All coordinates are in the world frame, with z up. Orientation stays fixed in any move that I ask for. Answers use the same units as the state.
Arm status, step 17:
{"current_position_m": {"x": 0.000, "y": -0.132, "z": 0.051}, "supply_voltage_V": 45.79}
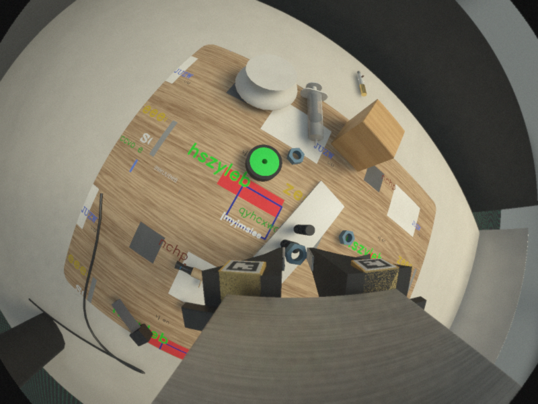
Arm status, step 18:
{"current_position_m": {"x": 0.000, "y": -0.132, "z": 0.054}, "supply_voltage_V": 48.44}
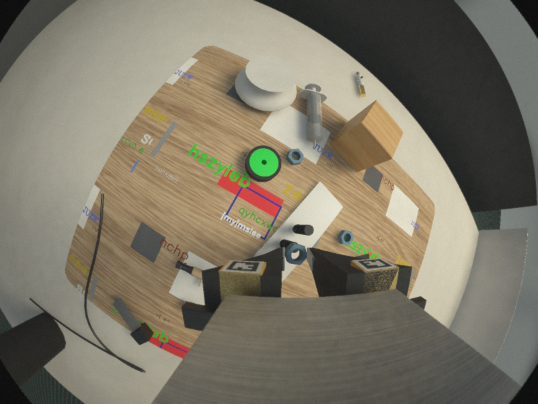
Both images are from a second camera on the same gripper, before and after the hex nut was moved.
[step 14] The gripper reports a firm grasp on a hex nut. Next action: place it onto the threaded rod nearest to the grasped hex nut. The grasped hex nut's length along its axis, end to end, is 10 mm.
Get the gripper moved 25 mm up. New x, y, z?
{"x": 0.000, "y": -0.132, "z": 0.079}
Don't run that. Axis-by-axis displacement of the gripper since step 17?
{"x": 0.000, "y": 0.000, "z": 0.003}
